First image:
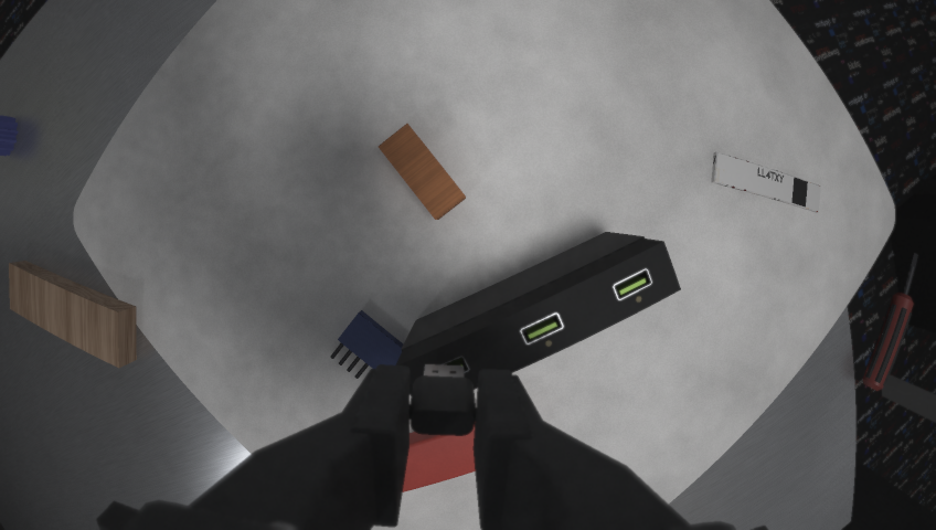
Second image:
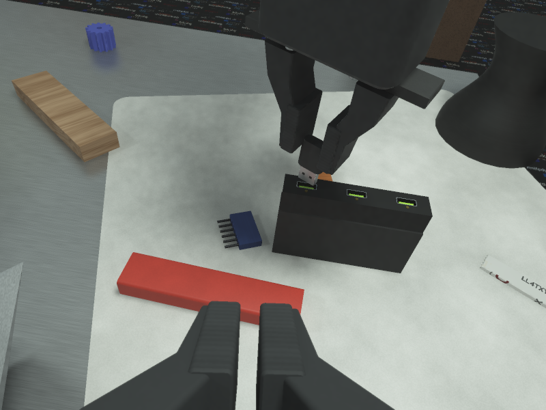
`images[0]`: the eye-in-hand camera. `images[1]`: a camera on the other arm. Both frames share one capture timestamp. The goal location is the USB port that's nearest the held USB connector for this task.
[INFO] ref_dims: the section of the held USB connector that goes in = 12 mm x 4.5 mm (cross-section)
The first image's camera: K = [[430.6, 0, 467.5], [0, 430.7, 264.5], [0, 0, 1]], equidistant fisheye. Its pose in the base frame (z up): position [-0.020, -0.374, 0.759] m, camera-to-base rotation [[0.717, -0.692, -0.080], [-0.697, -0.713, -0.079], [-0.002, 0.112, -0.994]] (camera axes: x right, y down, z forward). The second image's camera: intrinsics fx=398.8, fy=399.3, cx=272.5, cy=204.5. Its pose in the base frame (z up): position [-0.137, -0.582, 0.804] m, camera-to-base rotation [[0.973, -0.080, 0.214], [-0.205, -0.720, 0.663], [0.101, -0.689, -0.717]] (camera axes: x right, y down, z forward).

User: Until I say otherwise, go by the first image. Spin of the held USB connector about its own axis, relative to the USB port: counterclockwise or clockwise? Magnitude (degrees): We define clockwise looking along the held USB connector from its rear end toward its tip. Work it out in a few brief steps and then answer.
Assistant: Across its tip, its midline runs from (424, 370) to (463, 372)
Matched to the USB port, that would run from (426, 378) to (461, 363)
So it's rolled about 28° clockwise
Answer: 28° clockwise
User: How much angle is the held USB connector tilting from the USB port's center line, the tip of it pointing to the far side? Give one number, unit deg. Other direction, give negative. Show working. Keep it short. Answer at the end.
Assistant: If it were straight, the held USB connector would be seen about 21° from end-on
It's seen about 23° from end-on
Its rear end leans 23 - 21 = 2° to the far side, so its tip points to the near side
Answer: -2
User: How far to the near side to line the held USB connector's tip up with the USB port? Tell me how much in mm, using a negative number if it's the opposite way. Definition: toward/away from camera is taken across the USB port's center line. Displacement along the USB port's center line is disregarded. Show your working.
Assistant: The first image: tip at (444, 371), USB port at (447, 370)
The second image: tip at (307, 179), USB port at (306, 185)
Let g be the gap along the axis, d the offset away from the first image's camera, and s the offset to the right in the first image
s ≈ -1.2 mm
In the first image it looks 0.3 mm out along the axis: 0.35 g + 0.94 d + 0.01 s = 0.3
In the second image it looks 3.7 mm out along the axis: 0.74 g - 0.59 d - 0.32 s = 3.7
Solving: g = 3.7 mm, d = -1.0 mm
Answer: -1.0
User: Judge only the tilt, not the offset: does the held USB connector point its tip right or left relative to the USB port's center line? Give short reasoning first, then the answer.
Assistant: Tip at (444, 371)
30 mm back along its center line: (442, 418)
If it were straight, that would be at (437, 413)
The difference has a component of 5.5 px right
At about 4.06 px/mm, that's 5.5 / 4.06 = 1.4 mm
Its rear end leans asin(1.4 / 30) = 3° that way, so its tip points left
Answer: Left
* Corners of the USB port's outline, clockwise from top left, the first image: (427, 371), (462, 356), (468, 369), (433, 384)
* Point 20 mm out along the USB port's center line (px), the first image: (444, 395)
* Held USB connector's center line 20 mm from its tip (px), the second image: (312, 157)
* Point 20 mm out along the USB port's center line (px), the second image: (312, 162)
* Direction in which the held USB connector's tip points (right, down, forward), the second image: [-0.11, 0.64, 0.76]
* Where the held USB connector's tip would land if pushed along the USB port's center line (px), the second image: (306, 183)
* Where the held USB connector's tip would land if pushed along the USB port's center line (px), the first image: (444, 367)
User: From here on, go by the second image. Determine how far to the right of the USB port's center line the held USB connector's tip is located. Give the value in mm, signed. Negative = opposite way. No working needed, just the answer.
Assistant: -0.5
